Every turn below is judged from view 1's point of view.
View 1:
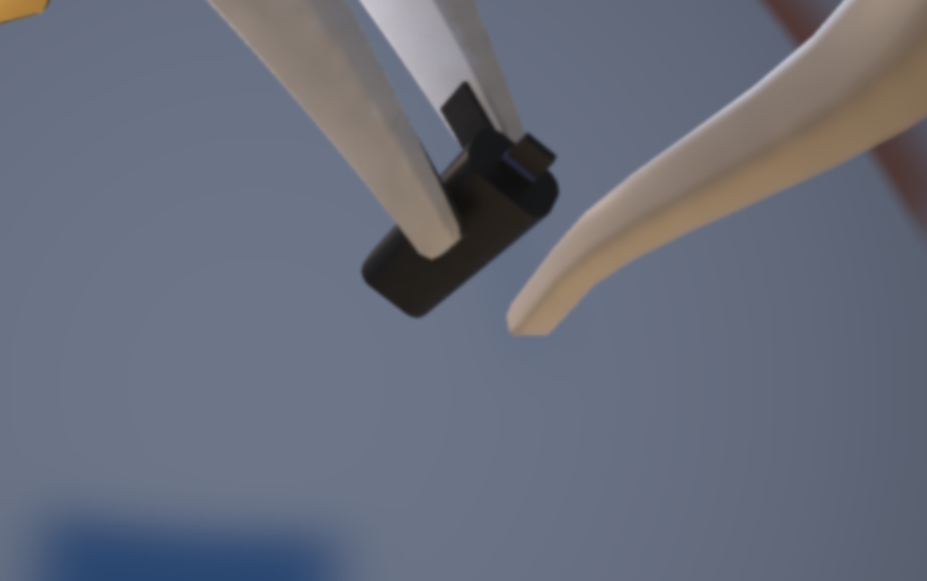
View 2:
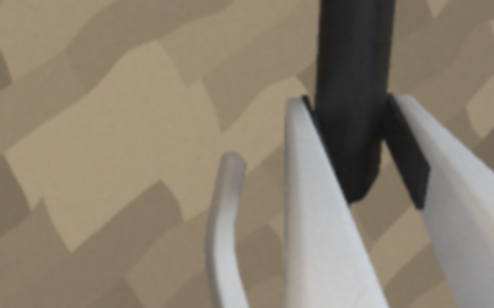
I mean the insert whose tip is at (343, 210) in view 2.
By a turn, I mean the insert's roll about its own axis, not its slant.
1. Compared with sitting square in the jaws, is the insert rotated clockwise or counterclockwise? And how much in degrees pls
30.1° counterclockwise
